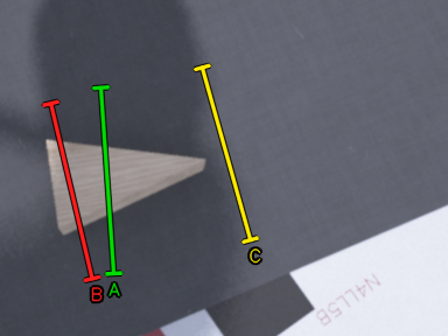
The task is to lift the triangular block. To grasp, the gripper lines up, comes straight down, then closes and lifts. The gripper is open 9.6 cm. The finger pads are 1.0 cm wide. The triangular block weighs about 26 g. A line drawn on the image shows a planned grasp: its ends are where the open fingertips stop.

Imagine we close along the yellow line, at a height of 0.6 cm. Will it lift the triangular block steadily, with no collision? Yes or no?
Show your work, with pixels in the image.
Open fingertips: (202, 67) and (250, 239)
Way in: clear.
Between the pads: nothing. They close 0.9 cm to the side of it.
Answer: No
